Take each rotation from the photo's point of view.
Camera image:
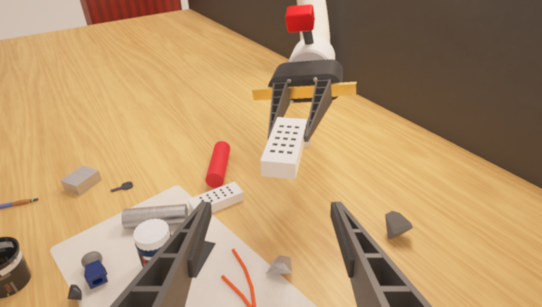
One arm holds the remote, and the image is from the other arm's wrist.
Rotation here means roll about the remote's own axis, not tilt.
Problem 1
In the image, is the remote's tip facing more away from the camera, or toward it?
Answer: Toward
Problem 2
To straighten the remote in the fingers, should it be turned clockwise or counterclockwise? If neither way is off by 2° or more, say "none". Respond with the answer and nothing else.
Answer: Counterclockwise
